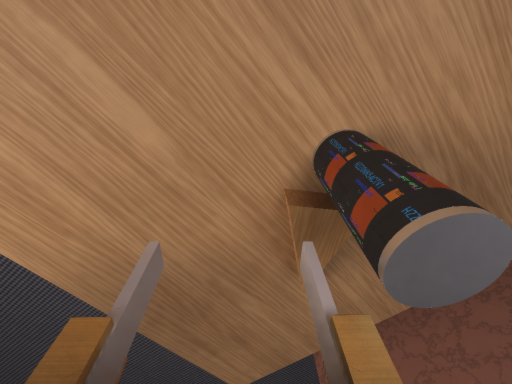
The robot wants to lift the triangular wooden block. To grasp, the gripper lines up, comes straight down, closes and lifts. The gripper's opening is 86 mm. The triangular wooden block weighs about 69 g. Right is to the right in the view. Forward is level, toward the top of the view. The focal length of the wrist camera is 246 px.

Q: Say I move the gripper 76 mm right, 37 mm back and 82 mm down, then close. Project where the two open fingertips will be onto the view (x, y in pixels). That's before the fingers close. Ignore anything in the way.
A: (272, 224) and (358, 224)

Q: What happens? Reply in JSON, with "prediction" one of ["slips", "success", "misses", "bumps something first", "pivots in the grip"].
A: {"prediction": "success"}

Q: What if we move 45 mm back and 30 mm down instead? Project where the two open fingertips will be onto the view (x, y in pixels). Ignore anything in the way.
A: (183, 272) and (289, 271)

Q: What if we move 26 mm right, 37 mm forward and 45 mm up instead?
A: (177, 259) and (397, 258)

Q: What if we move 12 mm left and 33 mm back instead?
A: (152, 291) and (279, 291)

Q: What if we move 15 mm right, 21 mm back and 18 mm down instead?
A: (196, 258) and (315, 258)
